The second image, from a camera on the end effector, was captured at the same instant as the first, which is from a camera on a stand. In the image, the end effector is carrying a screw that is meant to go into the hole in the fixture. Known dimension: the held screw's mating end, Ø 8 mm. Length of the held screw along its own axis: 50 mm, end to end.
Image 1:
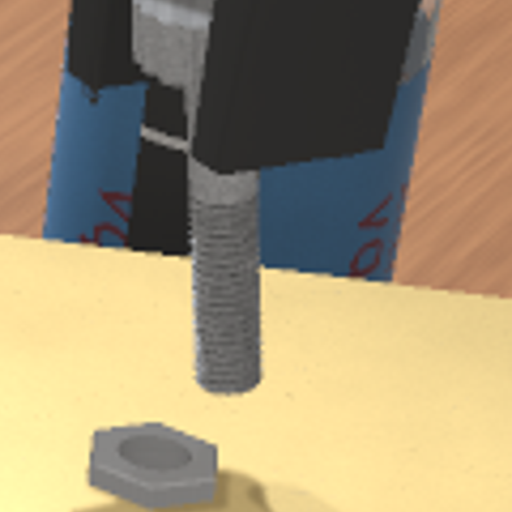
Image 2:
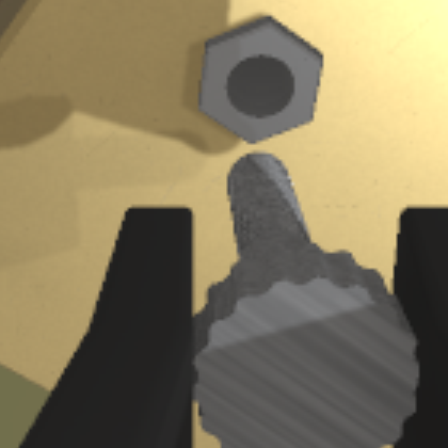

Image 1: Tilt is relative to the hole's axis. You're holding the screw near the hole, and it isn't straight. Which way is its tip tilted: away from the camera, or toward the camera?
away
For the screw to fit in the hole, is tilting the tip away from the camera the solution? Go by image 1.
No
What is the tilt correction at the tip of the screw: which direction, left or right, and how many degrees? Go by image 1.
Left, 9°
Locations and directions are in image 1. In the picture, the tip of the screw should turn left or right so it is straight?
left
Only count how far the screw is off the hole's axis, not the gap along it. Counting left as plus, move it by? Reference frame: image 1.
7.3 mm
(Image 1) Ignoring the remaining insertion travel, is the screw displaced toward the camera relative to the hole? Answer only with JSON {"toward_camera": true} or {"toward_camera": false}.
{"toward_camera": false}
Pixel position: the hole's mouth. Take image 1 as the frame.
[154, 452]
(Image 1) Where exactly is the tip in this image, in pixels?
[228, 379]
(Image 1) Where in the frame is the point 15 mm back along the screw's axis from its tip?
[225, 267]
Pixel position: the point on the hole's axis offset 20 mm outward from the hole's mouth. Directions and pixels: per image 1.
[176, 298]
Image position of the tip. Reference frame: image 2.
[258, 181]
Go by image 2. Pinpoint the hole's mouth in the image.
[260, 86]
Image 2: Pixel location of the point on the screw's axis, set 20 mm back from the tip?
[273, 244]
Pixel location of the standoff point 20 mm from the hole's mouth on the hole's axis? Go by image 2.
[270, 162]
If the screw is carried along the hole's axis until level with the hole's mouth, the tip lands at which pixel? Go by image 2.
[254, 150]
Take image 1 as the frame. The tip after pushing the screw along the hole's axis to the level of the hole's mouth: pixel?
[219, 441]
